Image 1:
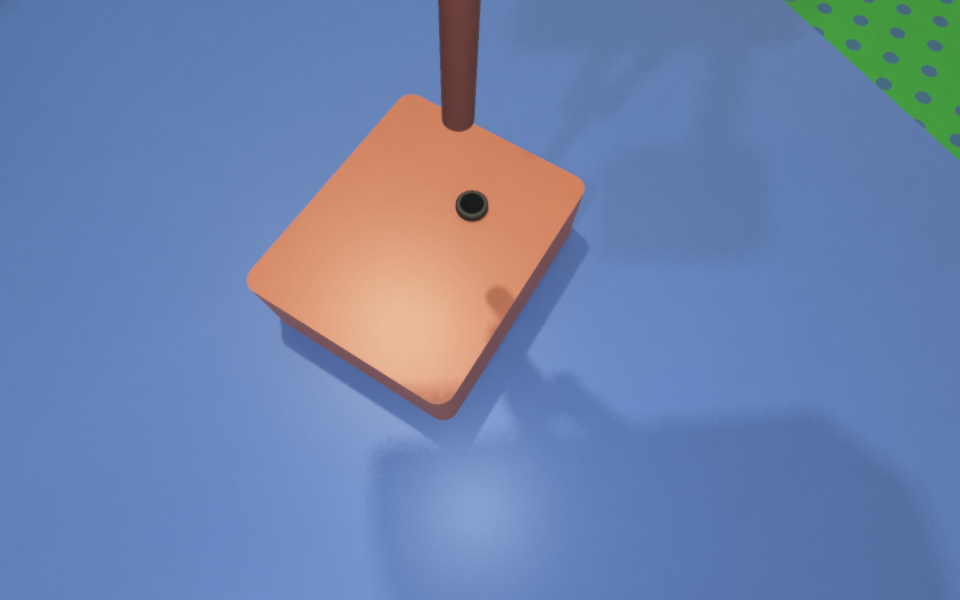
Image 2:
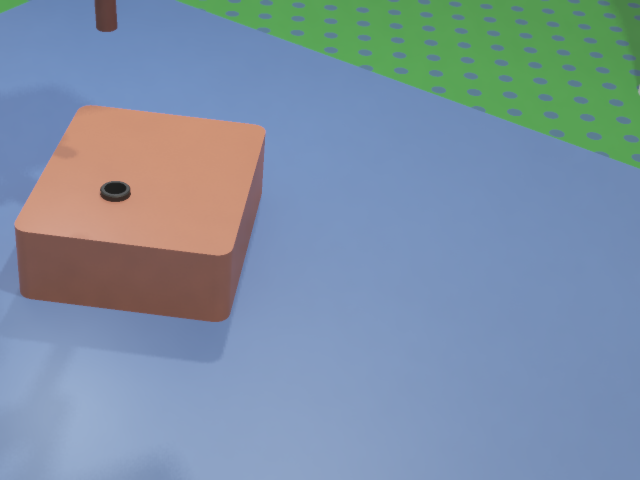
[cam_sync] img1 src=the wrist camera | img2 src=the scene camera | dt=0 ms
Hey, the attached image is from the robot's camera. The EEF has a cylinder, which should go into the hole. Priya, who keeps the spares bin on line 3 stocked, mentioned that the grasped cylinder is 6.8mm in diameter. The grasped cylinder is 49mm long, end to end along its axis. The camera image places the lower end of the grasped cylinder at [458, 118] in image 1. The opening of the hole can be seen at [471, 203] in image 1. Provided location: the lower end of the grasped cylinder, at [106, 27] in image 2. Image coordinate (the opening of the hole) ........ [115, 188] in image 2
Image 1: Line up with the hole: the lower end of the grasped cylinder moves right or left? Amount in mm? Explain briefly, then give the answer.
Tip at [458, 118], hole at [471, 203]
Gap along the axis ≈ 53.2 mm
Pushed straight in, it lands at [463, 241]
Its miss has a component of 9.6 px left
Scale that way ≈ 3.25 px/mm
Offset = 9.6 / 3.25 = 3.0 mm
Answer: right, 3.0 mm
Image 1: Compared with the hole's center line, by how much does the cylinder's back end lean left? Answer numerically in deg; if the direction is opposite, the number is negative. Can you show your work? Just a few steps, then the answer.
Tip at [458, 118]
20 mm back along its center line: [459, 37]
If it were straight, that would be at [454, 37]
The difference has a component of 4.2 px right
At about 5.8 px/mm, that's 4.2 / 5.8 = 0.7 mm
Its back end leans asin(0.7 / 20) = 2° that way, so its tip points left
Answer: -2
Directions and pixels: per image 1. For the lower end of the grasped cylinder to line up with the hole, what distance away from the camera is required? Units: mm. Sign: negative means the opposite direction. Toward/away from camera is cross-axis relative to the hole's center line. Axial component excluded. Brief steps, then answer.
Image 1: tip at [458, 118], hole at [471, 203]
Image 2: tip at [106, 27], hole at [115, 188]
Let g be the gap along the axis, d the offset away from image 1's camera, and s the offset to the right in image 1
s ≈ -3.0 mm
In image 1 it looks 17.3 mm out along the axis: 0.54 g + 0.84 d + 0.01 s = 17.3
In image 2 it looks 52.0 mm out along the axis: 0.84 g - 0.51 d - 0.18 s = 52.0
Solving: g = 53.1 mm, d = -13.5 mm
Answer: +13.5
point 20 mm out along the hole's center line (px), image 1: [471, 163]
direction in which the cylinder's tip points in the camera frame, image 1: [-0.06, 0.36, 0.93]
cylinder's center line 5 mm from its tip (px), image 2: [105, 13]
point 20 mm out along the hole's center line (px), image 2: [114, 137]
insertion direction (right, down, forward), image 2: [-0.08, 0.82, 0.57]
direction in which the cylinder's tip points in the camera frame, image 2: [-0.05, 0.81, 0.59]
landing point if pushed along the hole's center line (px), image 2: [110, 167]
